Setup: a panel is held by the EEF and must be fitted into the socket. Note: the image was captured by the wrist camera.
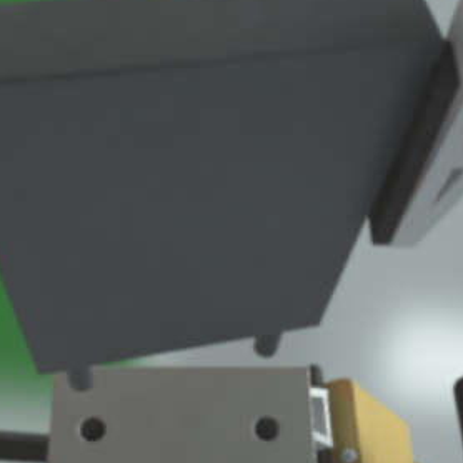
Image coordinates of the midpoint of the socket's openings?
(179, 428)
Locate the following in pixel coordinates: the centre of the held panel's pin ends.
(175, 364)
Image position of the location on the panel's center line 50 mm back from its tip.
(185, 163)
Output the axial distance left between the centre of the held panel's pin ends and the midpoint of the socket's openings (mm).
12.6 mm
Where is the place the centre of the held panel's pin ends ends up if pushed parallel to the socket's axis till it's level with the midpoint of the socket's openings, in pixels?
(177, 392)
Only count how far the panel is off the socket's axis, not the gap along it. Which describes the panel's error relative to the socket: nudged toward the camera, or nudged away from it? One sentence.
It's nudged away from the camera.
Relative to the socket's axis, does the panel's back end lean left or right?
right
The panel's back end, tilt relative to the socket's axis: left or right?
right
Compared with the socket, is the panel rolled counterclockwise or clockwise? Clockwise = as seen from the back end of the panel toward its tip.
counterclockwise
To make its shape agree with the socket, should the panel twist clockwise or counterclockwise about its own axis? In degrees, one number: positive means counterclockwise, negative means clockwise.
-13
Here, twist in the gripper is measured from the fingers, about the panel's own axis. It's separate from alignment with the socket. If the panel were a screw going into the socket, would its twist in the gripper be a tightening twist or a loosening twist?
It would be a loosening twist of 12 degrees.
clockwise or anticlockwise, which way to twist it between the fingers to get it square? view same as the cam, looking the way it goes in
clockwise
